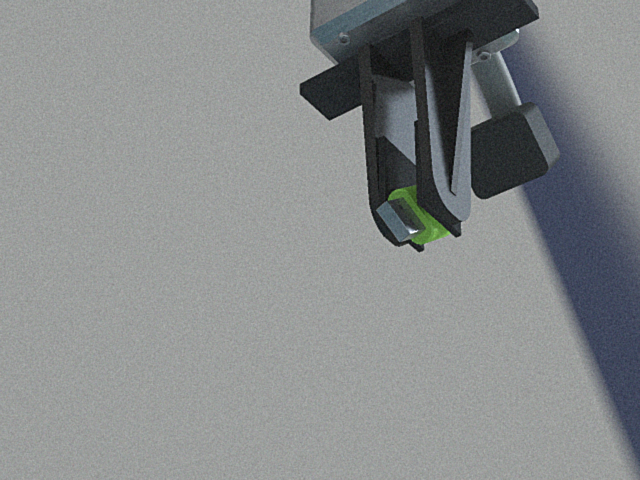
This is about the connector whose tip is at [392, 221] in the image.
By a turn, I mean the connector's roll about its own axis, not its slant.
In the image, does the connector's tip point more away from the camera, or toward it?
toward
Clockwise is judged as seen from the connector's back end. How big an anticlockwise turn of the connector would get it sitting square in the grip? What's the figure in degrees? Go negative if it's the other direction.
16
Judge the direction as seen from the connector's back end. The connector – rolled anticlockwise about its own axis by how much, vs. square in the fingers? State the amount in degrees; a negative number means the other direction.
-16
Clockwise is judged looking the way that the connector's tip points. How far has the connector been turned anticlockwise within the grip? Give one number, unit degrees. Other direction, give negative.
-16
